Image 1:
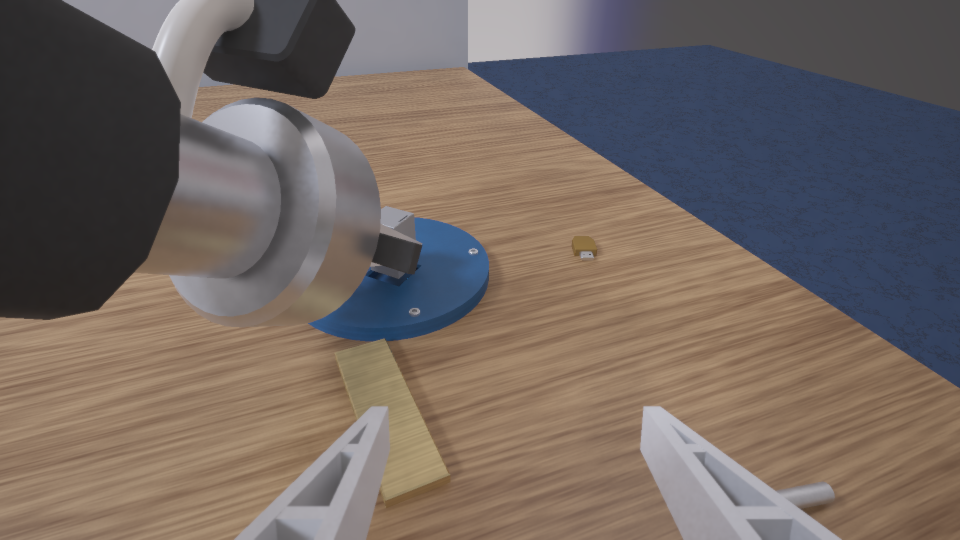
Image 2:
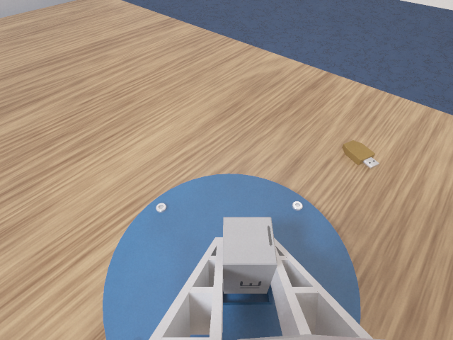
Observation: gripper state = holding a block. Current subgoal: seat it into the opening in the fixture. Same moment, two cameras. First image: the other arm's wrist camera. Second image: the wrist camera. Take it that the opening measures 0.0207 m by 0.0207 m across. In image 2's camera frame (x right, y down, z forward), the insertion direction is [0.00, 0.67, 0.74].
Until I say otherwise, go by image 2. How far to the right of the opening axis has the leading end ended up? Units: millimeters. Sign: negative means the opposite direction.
-0.2
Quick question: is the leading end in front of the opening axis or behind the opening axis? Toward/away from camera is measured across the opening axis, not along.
behind
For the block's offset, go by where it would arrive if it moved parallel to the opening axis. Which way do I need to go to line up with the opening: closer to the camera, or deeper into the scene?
Closer to the camera.
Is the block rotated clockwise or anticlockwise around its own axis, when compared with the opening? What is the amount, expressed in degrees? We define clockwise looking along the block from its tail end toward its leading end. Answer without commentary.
clockwise, 1°
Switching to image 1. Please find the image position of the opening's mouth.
(393, 270)
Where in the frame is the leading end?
(394, 266)
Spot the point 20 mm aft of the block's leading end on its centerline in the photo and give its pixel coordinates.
(391, 236)
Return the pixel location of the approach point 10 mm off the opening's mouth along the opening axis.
(391, 255)
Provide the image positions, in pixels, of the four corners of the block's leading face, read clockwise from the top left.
(371, 270), (390, 254), (417, 263), (398, 279)
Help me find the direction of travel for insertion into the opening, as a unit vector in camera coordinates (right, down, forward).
[-0.01, 0.83, 0.56]
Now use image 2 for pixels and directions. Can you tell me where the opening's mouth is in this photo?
(243, 276)
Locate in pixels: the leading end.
(244, 272)
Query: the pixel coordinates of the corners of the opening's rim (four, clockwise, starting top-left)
(221, 254), (264, 254), (269, 301), (221, 301)
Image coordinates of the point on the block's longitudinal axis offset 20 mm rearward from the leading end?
(246, 253)
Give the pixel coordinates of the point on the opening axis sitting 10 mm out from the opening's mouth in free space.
(245, 268)
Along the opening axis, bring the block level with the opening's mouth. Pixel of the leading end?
(243, 273)
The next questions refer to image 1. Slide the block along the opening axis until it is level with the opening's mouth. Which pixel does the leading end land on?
(394, 269)
